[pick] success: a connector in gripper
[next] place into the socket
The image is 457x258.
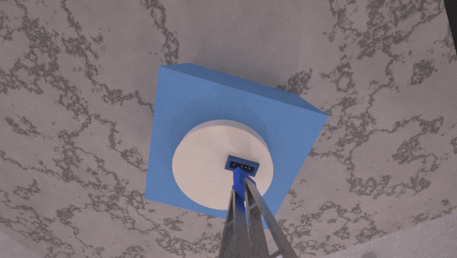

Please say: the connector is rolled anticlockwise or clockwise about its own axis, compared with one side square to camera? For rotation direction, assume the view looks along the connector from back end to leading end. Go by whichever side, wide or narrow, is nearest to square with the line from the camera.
anticlockwise
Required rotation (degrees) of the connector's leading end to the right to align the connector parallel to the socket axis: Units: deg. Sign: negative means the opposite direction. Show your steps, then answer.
Leading end at (244, 176)
10 mm back along its center line: (245, 185)
If it were straight, that would be at (244, 186)
The difference has a component of 0.9 px to the right
At about 1.56 px/mm, that's 0.9 / 1.56 = 0.6 mm
Its back end leans asin(0.6 / 10) = 3° that way, so its leading end points to the left
Final answer: 3
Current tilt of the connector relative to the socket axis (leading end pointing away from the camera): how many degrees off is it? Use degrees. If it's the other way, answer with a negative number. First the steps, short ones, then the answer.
Leading end at (244, 176)
10 mm back along its center line: (245, 185)
If it were straight, that would be at (244, 186)
The difference has a component of 0.9 px nearer to the camera
At about 1.23 px/mm, that's 0.9 / 1.23 = 0.7 mm
Its back end leans asin(0.7 / 10) = 4° that way, so its leading end points further from the camera
Final answer: 4
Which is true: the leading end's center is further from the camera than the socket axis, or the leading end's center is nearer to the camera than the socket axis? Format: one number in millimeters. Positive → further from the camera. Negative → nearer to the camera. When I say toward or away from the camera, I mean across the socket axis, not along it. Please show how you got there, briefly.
Leading end at (244, 176), socket at (241, 167)
Gap along the axis ≈ 8.2 mm
Pushed straight in, it lands at (244, 169)
Its miss has a component of 2.2 px further from the camera
Scale that way ≈ 1.13 px/mm
Offset = 2.2 / 1.13 = 1.9 mm
Final answer: 1.9
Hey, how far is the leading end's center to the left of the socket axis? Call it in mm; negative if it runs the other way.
-1.5
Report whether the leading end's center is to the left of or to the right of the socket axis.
right
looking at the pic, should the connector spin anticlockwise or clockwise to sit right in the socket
anticlockwise
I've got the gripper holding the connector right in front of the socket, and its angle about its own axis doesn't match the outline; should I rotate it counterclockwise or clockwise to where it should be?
Rotate it 30° counterclockwise.
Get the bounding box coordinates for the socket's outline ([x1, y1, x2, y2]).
[228, 160, 255, 173]
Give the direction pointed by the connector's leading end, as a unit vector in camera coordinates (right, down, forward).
[0.00, -0.32, 0.95]
